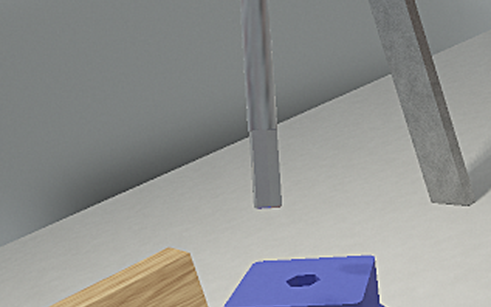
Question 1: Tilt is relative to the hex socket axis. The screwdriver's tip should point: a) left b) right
b
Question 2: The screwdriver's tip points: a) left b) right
a
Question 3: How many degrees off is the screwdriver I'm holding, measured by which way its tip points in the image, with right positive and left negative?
-3°
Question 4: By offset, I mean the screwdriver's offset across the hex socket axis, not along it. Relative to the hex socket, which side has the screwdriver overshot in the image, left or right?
Left
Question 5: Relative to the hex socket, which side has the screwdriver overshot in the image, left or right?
Left
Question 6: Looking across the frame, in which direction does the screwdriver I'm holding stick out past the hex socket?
To the left.
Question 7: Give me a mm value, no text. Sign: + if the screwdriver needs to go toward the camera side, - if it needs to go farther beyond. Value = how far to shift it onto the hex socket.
8.1
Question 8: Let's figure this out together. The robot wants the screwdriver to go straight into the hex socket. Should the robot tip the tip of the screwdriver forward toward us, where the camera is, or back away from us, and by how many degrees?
Back away from us, 15 degrees.
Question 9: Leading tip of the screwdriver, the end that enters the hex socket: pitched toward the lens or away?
Toward the lens
